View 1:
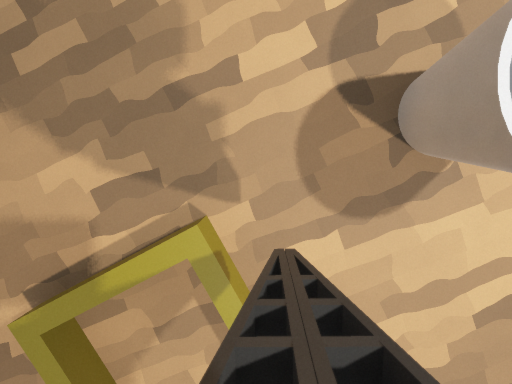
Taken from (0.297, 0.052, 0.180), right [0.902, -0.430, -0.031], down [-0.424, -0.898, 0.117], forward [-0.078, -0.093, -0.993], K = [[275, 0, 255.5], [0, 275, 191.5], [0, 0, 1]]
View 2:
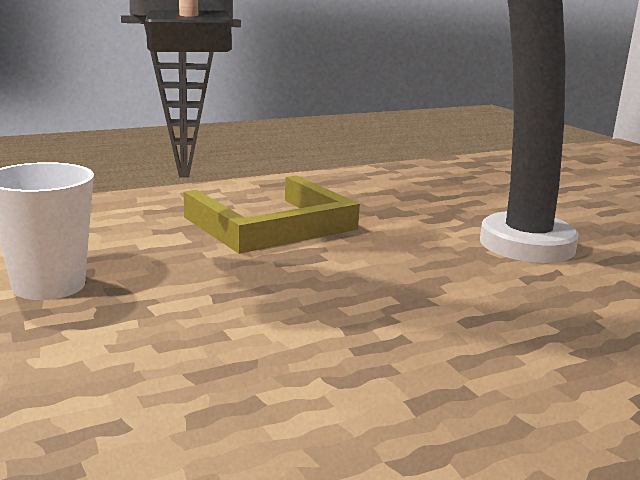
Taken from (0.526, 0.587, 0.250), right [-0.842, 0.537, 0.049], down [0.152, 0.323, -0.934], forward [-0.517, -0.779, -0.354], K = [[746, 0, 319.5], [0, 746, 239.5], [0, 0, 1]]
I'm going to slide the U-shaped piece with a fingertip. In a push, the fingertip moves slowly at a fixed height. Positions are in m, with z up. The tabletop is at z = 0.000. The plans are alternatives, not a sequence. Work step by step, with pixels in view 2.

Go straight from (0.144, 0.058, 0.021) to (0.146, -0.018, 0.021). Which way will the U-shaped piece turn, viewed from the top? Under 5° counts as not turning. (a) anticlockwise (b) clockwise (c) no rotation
Center of mass: (279, 215)
Path: (348, 222) to (304, 199)
Looking along the push, its line passes 0.035 m right of the center of mass.
Pushing on the right turns it counterclockwise.
Answer: a

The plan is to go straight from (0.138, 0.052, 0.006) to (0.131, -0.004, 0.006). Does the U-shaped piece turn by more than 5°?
Center of mass: (279, 215)
Path: (349, 234) to (323, 216)
Looking along the push, its line passes 0.050 m right of the center of mass.
Pushing on the right turns it counterclockwise.
Answer: Yes

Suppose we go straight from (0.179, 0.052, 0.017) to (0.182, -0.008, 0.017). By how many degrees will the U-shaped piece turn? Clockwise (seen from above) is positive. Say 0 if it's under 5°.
Center of mass: (279, 215)
Path: (313, 230) to (278, 211)
Looking along the push, its line passes 0.001 m left of the center of mass.
That leaves almost no lever to turn it.
Answer: 0

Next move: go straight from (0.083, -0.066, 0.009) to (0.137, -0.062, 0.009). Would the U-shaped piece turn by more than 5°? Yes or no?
Center of mass: (279, 215)
Path: (330, 191) to (289, 198)
Looking along the push, its line passes 0.052 m right of the center of mass.
Pushing on the right turns it counterclockwise.
Answer: Yes
